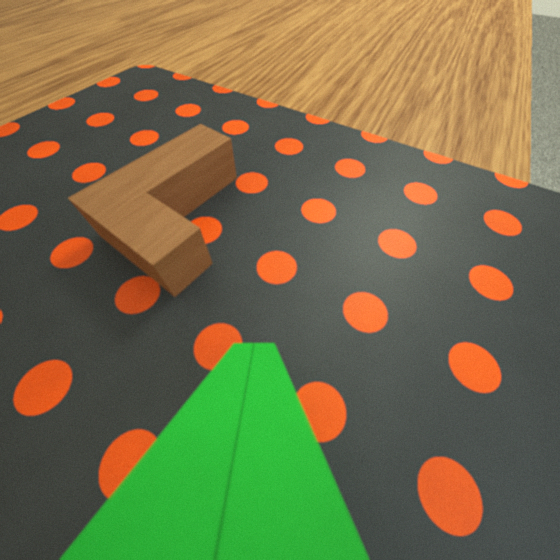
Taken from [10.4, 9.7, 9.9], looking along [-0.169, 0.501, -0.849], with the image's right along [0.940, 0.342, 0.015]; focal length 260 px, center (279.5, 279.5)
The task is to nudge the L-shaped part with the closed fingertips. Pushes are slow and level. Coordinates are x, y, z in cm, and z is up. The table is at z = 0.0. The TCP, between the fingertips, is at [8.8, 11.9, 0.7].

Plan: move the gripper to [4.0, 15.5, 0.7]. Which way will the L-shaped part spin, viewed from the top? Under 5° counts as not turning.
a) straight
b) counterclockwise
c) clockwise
a

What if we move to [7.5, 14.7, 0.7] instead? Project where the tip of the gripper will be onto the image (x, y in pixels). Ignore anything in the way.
[251, 281]

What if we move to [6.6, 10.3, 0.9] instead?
[175, 373]

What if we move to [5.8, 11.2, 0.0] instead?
[178, 349]

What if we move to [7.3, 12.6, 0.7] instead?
[226, 324]
